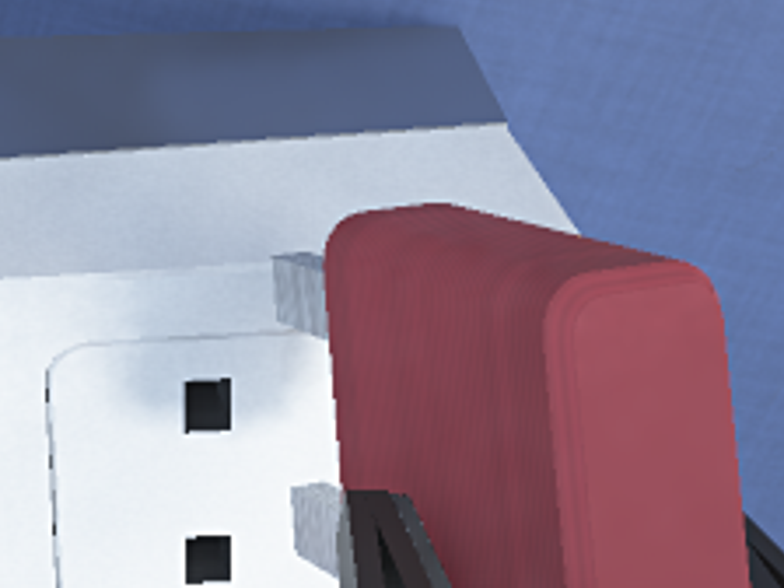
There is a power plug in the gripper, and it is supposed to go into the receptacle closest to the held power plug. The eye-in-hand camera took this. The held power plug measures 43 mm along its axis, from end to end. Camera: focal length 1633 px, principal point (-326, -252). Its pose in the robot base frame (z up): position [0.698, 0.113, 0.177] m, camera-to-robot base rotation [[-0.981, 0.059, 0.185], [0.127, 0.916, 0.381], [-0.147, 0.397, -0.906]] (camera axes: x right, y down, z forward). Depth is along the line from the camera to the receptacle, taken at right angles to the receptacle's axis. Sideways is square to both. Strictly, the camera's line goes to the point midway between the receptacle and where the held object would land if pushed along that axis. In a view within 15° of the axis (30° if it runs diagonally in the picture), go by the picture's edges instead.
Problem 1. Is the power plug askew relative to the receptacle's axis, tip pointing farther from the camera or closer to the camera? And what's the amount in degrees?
20° farther
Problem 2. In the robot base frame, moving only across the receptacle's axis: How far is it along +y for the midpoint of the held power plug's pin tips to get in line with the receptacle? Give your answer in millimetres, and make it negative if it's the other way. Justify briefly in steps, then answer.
Move right ≈ -11.3 mm, along [-0.96, -0.25, -0.09]
Move farther from the camera ≈ 15.8 mm, along [-0.25, 0.97, -0.02]
y: -11.3 × -0.25 + 15.8 × 0.97 = 18.2 mm
Answer: 18.2
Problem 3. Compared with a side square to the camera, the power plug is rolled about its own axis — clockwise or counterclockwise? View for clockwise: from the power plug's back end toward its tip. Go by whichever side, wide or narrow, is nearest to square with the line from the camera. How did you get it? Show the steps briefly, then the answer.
Across its tip, its midline runs from (286, 252) to (309, 548)
Square to the camera, that would run from (344, 262) to (248, 542)
So it's rolled about 28° counterclockwise
Answer: counterclockwise
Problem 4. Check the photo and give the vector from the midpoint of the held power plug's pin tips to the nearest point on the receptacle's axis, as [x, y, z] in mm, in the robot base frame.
[7.0, 18.1, 0.7]
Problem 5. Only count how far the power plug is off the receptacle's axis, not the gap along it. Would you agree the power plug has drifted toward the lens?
Yes
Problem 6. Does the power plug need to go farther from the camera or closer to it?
Farther from the camera, by 15.8 mm.
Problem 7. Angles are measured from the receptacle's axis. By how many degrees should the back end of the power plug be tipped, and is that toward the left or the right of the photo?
28°, toward the left.
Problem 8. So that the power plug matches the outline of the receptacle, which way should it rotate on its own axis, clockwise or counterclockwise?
counterclockwise
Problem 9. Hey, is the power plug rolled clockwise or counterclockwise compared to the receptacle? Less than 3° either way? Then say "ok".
clockwise
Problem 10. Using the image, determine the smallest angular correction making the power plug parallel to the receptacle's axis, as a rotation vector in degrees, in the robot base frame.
[-25, 23, -2]
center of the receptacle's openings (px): (207, 484)
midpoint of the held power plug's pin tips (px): (297, 399)
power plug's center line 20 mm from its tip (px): (445, 467)
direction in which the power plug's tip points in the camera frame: [-0.27, 0.09, 0.96]
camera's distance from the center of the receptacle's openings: 19.9 cm
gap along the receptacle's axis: 6.9 mm
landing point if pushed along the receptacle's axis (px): (277, 348)
